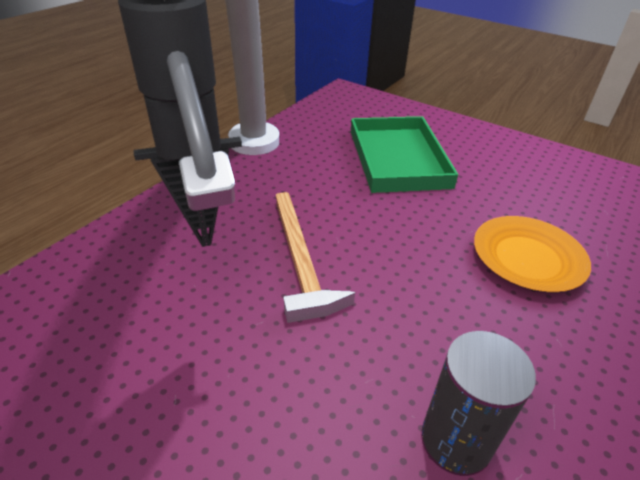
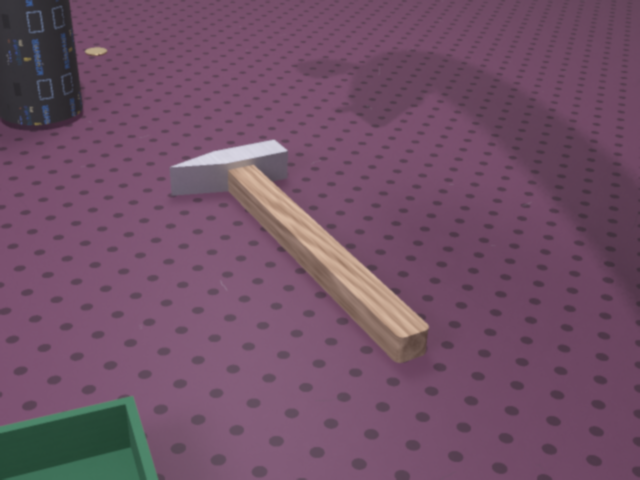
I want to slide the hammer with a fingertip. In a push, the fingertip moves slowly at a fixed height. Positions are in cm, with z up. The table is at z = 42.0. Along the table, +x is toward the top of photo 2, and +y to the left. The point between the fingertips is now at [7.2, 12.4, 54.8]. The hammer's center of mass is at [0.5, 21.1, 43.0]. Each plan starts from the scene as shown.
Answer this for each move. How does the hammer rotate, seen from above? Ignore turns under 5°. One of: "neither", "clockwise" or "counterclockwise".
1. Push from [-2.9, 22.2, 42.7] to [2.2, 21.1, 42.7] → neither
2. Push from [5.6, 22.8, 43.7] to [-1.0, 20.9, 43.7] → neither
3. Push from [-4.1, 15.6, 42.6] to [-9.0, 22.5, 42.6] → clockwise
